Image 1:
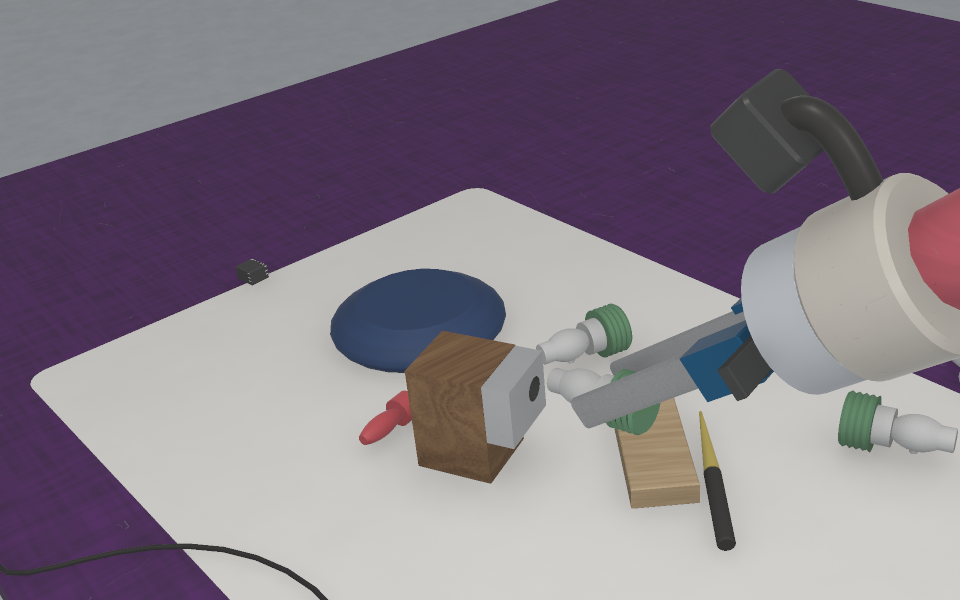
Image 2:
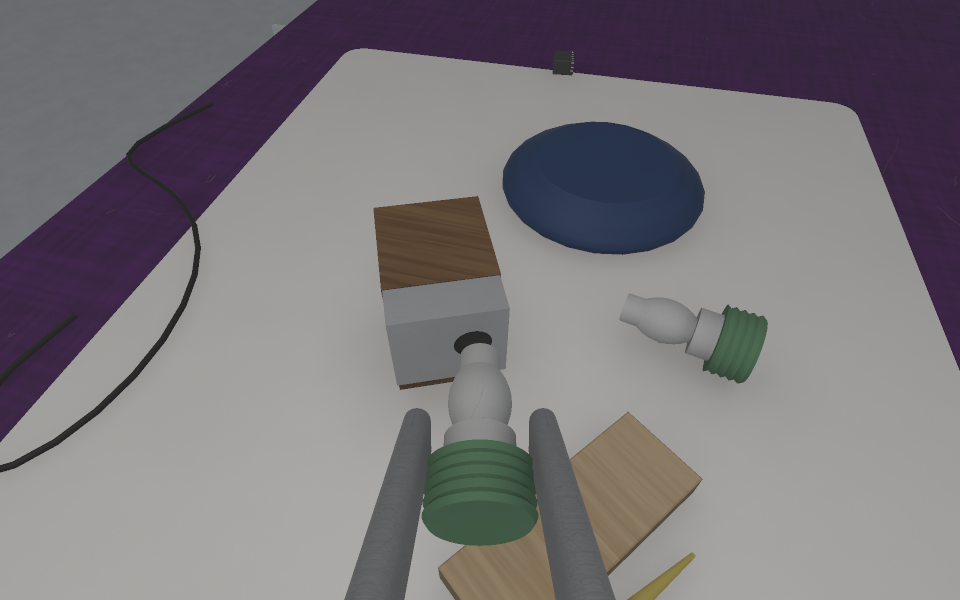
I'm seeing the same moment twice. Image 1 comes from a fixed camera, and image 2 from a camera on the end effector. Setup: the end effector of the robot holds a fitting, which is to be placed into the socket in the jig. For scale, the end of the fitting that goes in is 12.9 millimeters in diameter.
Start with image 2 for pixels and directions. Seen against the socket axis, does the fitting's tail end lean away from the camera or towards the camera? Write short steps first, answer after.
If it were straight, the fitting would be seen about 55° from end-on
It's seen about 51° from end-on
Its tail end leans 55 - 51 = 4° towards the camera, so its tip points away from the camera
Final answer: towards
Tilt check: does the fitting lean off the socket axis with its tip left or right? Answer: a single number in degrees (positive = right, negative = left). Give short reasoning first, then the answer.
Tip at x=480, y=355
50 mm back along its center line: x=480, y=503
If it were straight, that would be at x=514, y=504
The difference has a component of 32.9 px left
At about 3.76 px/mm, that's 32.9 / 3.76 = 8.8 mm
Its tail end leans asin(8.8 / 50) = 10° that way, so its tip points right
Final answer: 10
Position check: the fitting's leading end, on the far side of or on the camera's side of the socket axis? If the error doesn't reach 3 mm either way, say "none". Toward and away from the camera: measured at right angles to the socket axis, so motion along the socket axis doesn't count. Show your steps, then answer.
Image 2: tip at x=480, y=355, socket at x=473, y=343
Image 1: tip at x=553, y=379, socket at x=534, y=388
Let g be the gap along the axis, d the offset away from image 2's camera, and s the offset to the right in image 2
s ≈ 1.4 mm
In image 2 it looks 4.2 mm out along the axis: 0.8 g + 0.59 d = 4.2
In image 1 it looks -6.8 mm across the axis (down is positive): 0.7 d - 0.71 s = -6.8
Solving: g = 11.4 mm, d = -8.3 mm
Final answer: camera's side
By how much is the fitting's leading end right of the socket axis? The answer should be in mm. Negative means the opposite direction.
1.4
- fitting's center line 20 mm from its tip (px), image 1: x=585, y=388
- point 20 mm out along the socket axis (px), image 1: x=569, y=396
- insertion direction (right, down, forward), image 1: [-0.89, -0.16, 0.43]
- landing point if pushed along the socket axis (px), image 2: x=473, y=328
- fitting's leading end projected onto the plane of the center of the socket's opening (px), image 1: x=533, y=375
